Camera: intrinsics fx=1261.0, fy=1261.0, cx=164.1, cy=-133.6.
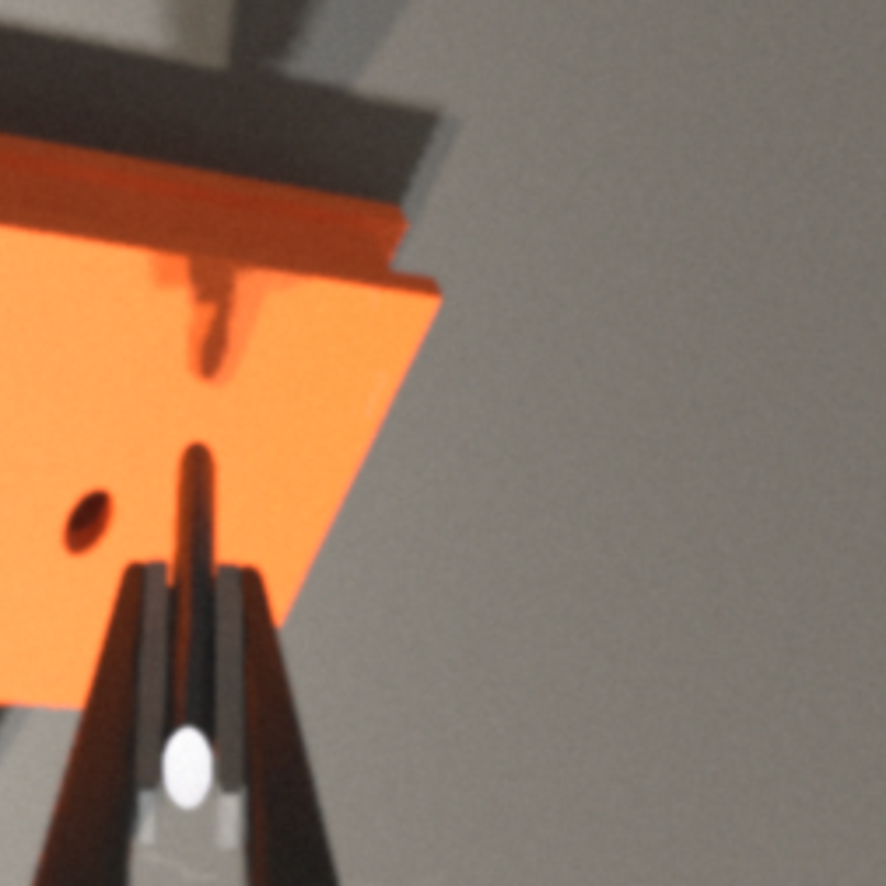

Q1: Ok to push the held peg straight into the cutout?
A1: Not yet. Swing the held peg's rear end 11 degrees right and 5 degrees away from the camera, pivoting on its tip. Twist it 18 degrees clockwise, as seen from its rear end. Move the held peg 11.8 mm left and 14.0 mm away from the camera. Then push it straight in.
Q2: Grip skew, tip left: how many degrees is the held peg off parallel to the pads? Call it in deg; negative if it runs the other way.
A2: -1
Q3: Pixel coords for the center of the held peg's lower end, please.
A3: x=197, y=474
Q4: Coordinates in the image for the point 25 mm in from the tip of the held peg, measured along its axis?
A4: x=189, y=720
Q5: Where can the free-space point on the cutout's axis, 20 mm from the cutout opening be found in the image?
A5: x=107, y=706
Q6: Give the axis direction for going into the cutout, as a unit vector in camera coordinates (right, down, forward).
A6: [-0.14, -0.40, 0.91]
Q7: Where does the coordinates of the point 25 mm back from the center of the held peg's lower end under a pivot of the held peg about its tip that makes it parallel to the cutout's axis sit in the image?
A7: x=247, y=730
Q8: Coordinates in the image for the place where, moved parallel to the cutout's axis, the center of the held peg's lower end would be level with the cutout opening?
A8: x=184, y=409
